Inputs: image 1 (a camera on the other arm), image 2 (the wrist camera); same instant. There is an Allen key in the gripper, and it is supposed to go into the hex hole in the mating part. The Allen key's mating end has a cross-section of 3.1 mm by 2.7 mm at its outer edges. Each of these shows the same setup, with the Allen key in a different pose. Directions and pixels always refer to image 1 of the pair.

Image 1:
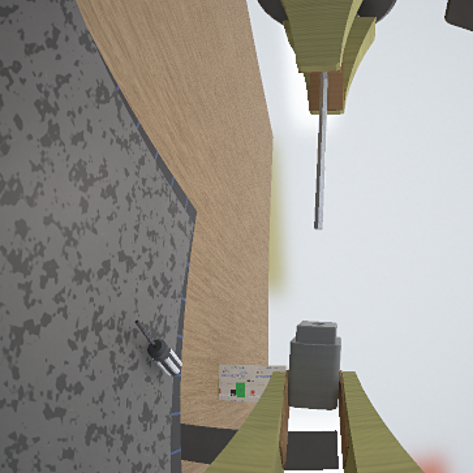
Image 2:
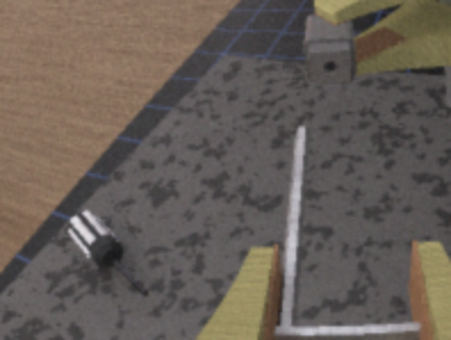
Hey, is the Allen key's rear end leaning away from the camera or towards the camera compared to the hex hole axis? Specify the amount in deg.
0°

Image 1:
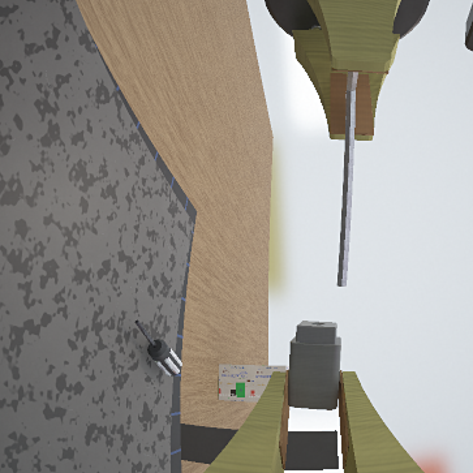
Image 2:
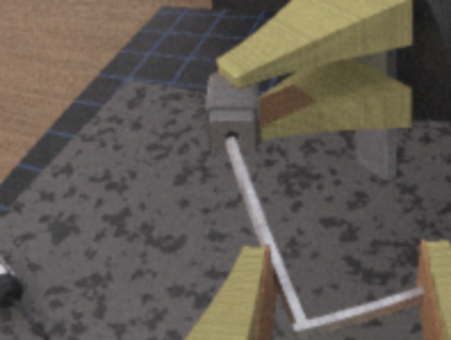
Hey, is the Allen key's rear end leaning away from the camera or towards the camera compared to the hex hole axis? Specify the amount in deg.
Towards, 12°

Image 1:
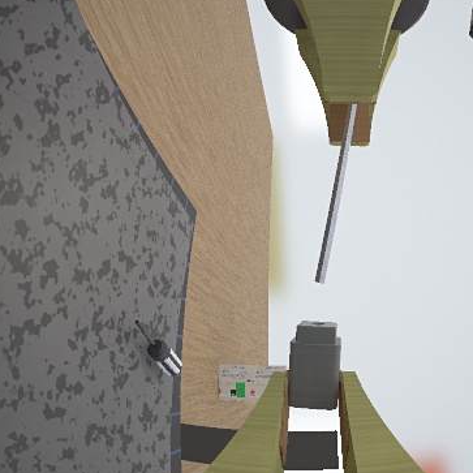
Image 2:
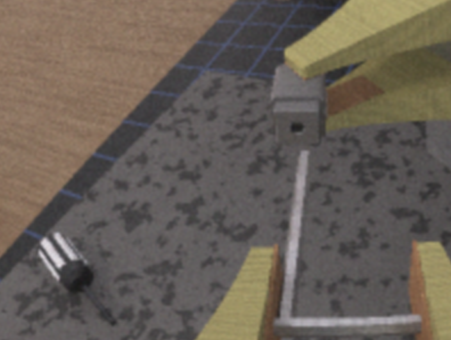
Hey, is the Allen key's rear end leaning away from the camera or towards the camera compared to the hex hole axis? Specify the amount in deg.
0°

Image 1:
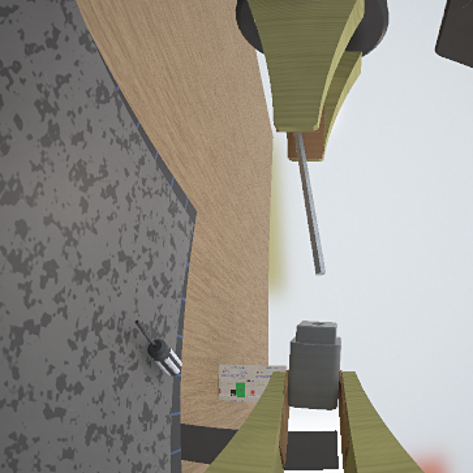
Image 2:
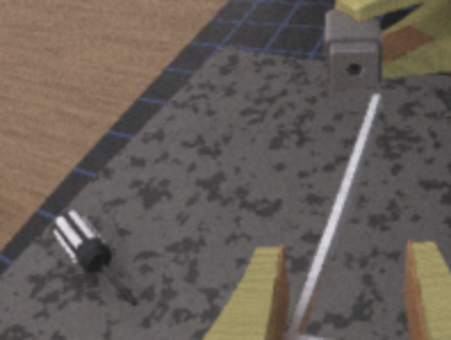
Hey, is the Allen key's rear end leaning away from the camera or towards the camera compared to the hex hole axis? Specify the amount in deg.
Away, 18°

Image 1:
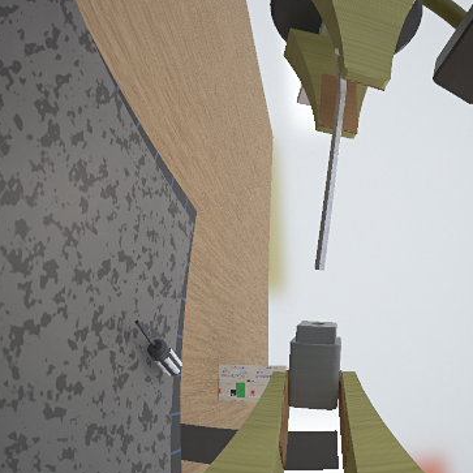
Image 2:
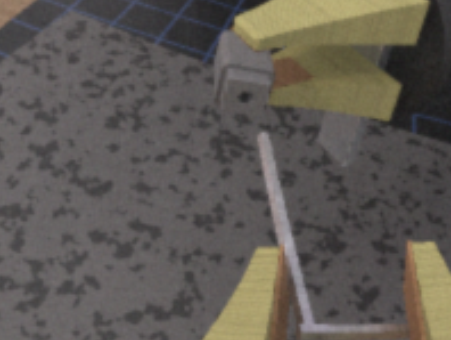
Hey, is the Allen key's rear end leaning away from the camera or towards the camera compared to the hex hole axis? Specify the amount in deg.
0°
